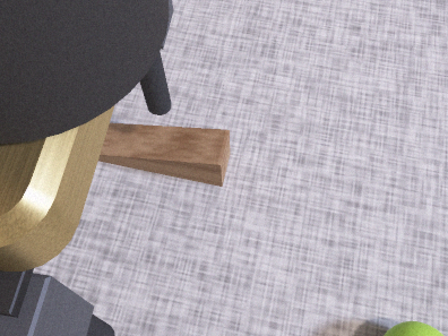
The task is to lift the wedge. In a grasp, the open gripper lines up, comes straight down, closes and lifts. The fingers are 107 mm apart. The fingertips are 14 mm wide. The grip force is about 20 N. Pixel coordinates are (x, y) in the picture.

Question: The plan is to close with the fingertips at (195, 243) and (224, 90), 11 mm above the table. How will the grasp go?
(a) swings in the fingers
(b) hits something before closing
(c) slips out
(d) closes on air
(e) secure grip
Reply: e
